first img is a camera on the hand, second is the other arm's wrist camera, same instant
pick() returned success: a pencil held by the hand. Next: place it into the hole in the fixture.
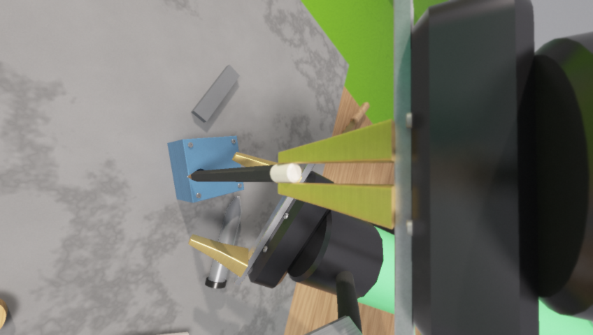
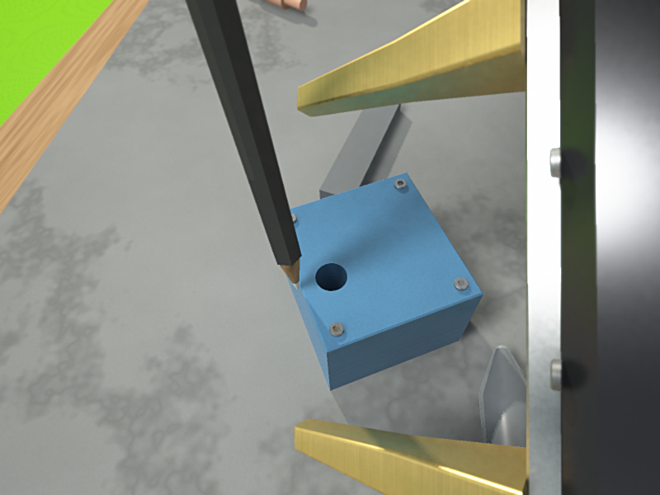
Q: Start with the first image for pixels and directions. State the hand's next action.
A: Swing the pencil's rear end 3° farther from the camera, pivoting on its leading end. Shift the pencil 2.4 mm up in the image and 11.6 mm farther from the camera. Then push it straight in.

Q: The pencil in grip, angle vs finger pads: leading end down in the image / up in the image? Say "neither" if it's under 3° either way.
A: neither
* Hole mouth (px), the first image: (200, 174)
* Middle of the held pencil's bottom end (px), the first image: (187, 176)
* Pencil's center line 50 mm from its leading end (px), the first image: (211, 175)
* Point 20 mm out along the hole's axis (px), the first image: (210, 174)
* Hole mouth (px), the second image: (331, 276)
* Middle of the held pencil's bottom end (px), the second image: (297, 288)
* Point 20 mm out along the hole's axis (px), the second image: (329, 243)
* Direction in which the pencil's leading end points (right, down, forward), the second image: [0.09, 0.55, 0.83]
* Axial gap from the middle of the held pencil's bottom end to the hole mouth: 0.2 mm
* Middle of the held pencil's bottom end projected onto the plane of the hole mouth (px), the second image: (297, 288)
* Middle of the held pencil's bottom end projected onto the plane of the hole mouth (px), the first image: (187, 176)
